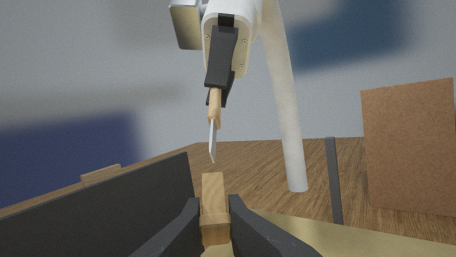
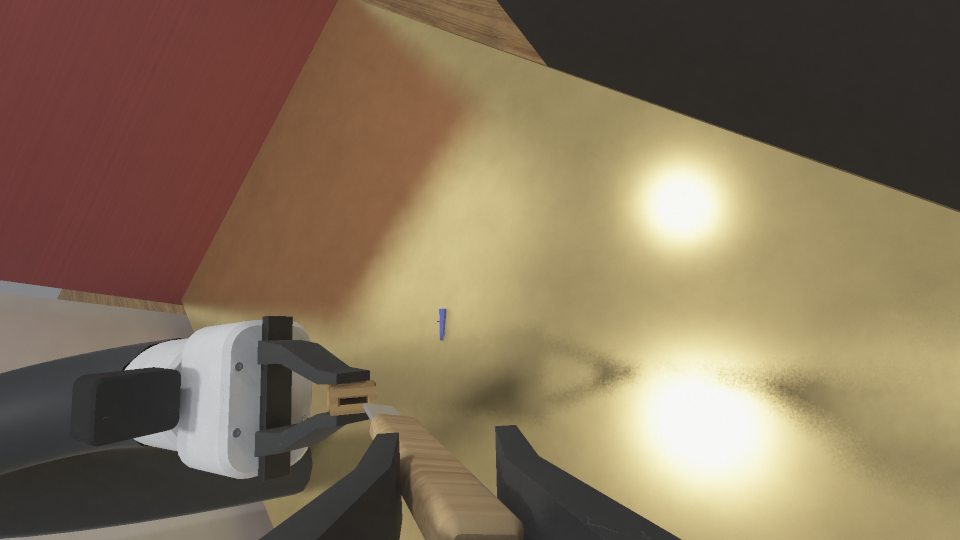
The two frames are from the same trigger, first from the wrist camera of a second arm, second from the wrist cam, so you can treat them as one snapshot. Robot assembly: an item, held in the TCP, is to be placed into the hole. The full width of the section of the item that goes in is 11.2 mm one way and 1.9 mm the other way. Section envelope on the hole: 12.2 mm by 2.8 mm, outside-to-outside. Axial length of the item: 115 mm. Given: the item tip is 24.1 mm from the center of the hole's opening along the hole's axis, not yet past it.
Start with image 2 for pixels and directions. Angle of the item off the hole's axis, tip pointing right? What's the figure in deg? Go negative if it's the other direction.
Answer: -3.6
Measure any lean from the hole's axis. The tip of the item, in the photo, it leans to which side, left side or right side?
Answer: left
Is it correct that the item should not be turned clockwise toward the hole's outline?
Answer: Yes
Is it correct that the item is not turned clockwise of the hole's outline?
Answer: No
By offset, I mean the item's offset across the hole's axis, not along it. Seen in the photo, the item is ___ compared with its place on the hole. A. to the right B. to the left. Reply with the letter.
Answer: A
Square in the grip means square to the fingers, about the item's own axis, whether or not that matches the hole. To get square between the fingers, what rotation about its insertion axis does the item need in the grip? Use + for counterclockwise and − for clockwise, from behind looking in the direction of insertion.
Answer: 12.6°
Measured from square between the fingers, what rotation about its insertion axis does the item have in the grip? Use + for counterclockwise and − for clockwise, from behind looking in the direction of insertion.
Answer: -12.6°
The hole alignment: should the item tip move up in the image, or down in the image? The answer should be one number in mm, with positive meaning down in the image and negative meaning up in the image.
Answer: 0.3
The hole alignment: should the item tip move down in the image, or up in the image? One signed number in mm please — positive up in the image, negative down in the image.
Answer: -0.3
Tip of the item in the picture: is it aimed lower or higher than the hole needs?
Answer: higher
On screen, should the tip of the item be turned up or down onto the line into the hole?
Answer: down
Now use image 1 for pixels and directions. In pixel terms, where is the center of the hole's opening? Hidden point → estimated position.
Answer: (213, 183)
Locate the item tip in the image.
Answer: (211, 158)
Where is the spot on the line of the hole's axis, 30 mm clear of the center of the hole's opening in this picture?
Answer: (210, 143)
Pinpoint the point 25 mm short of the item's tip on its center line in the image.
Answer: (213, 133)
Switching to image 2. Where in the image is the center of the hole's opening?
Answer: (354, 400)
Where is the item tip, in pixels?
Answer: (377, 405)
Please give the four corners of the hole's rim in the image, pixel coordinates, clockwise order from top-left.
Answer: (339, 398), (368, 396), (368, 402), (339, 405)
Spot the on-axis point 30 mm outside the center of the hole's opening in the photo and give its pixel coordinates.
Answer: (357, 408)
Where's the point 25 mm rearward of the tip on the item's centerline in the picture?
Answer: (387, 419)
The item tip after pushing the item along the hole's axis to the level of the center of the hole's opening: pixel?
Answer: (372, 399)
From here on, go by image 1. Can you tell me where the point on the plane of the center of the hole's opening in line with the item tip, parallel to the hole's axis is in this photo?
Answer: (213, 191)
